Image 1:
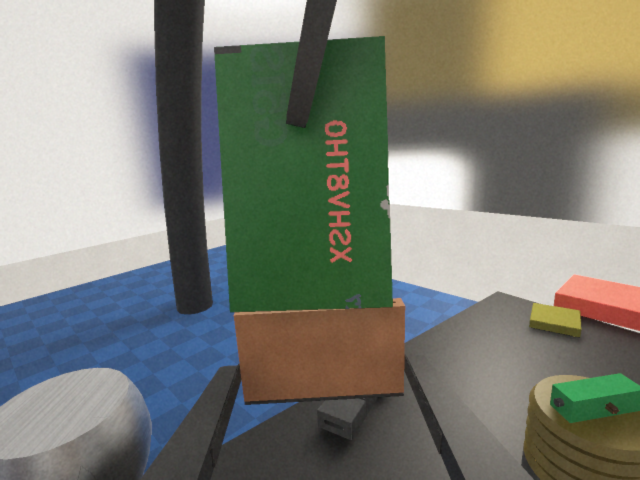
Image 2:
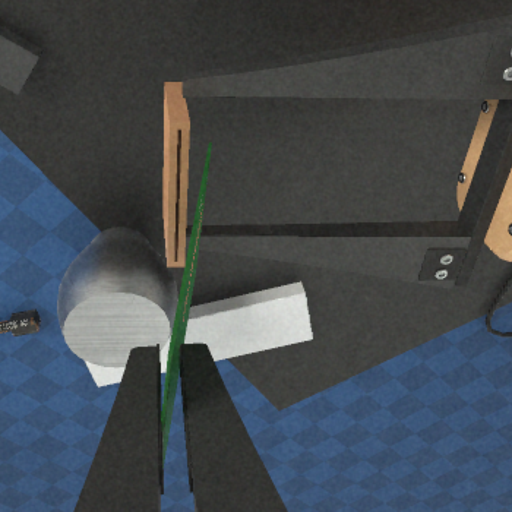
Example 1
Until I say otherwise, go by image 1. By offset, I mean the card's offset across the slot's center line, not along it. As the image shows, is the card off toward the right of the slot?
No
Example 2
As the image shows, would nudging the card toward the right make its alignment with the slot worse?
No
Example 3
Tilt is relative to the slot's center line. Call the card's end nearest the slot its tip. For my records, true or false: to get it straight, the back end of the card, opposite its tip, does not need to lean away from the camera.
True
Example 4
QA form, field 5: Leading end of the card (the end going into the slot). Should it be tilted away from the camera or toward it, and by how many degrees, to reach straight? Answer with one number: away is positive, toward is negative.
12°
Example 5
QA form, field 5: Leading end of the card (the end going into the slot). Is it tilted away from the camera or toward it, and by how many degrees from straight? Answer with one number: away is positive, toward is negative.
-12°
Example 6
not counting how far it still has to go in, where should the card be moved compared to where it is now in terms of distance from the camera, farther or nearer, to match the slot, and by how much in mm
farther, 8 mm
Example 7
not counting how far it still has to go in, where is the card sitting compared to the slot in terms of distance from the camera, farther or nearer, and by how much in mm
nearer, 8 mm
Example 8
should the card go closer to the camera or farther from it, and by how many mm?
farther from the camera, 8 mm
